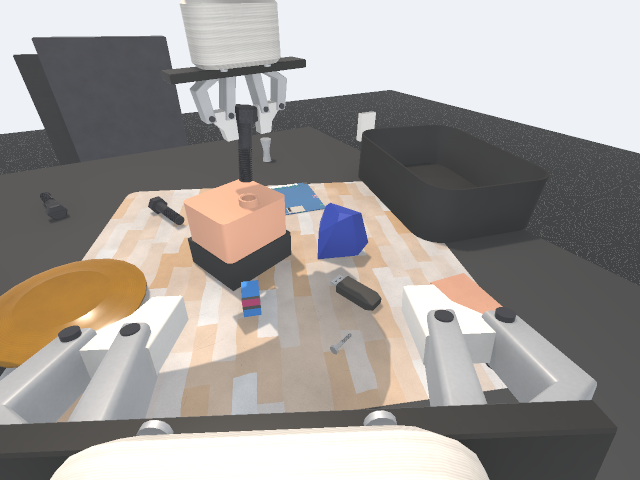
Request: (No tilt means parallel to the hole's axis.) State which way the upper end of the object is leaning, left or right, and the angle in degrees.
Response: Right, 5 degrees
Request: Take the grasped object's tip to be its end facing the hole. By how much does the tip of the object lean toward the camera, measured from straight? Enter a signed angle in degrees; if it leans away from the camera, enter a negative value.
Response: 3°
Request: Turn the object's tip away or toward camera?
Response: away
